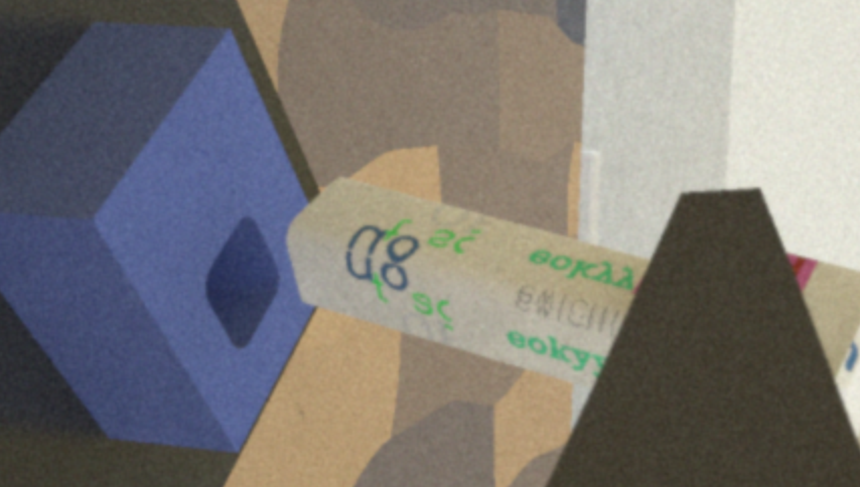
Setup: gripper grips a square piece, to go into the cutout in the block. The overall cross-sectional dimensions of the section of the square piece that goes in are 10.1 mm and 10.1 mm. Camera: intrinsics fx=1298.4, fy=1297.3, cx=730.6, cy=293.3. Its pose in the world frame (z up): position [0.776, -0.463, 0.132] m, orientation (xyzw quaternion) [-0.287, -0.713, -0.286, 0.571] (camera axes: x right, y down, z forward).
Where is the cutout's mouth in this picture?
(244, 282)
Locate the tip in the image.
(325, 240)
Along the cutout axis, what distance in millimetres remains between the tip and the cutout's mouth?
9.3 mm
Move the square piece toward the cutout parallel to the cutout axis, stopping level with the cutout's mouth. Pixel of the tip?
(237, 233)
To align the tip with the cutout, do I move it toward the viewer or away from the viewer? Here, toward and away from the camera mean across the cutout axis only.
Away
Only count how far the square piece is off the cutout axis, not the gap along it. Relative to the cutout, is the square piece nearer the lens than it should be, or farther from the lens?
Nearer
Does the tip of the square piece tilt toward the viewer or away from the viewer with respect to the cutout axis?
Away
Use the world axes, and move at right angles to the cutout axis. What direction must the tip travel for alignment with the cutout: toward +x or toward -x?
+x
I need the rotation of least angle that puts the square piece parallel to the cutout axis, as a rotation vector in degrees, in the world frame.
[3, -11, 0]
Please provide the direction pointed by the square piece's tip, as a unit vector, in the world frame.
[-0.18, -0.06, -0.98]
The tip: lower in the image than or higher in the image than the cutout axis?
Higher
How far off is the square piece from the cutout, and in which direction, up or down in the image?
4.8 mm up
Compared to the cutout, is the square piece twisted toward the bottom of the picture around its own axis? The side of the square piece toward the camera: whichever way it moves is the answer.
No
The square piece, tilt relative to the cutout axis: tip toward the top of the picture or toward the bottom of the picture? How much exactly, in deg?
Up, 10.2°
